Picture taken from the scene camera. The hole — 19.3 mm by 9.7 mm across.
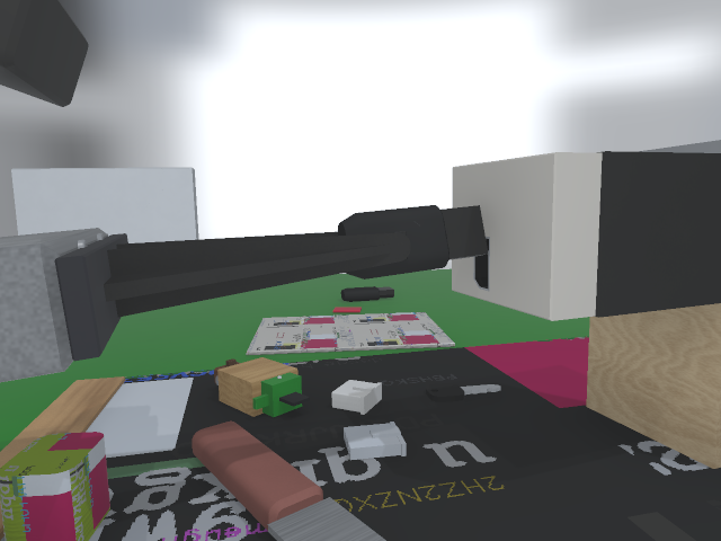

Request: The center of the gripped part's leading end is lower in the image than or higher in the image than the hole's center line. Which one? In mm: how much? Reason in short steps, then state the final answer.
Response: Tip at (478, 231), hole at (481, 262)
Gap along the axis ≈ 0.8 mm
Pushed straight in, it lands at (479, 231)
Its miss has a component of 31.3 px up in the image
Scale that way ≈ 2.57 px/mm
Offset = 31.3 / 2.57 = 12.2 mm
Answer: 12.2 mm higher
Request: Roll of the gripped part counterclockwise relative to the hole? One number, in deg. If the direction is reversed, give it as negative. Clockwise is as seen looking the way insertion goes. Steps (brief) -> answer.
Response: Across its tip, its midline runs from (474, 207) to (482, 255)
Matched to the hole, that would run from (476, 207) to (479, 255)
So it's rolled about 13° counterclockwise
Answer: 13
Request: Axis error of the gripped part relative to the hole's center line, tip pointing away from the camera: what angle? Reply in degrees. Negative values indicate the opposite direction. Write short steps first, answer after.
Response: If it were straight, the gripped part would be seen about 58° from end-on
It's seen about 59° from end-on
Its tail end leans 59 - 58 = 1° away from the camera, so its tip points toward the camera
Answer: -1
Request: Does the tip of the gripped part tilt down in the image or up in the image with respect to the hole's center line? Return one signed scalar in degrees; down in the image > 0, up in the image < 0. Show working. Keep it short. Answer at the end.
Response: Tip at (478, 231)
20 mm back along its center line: (432, 237)
If it were straight, that would be at (432, 233)
The difference has a component of 3.7 px down in the image
At about 2.66 px/mm, that's 3.7 / 2.66 = 1.4 mm
Its tail end leans asin(1.4 / 20) = 4° that way, so its tip points up in the image
Answer: -4
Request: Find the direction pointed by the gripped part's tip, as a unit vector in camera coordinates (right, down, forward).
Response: [0.94, -0.13, 0.31]
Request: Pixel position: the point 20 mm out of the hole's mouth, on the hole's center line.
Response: (435, 265)
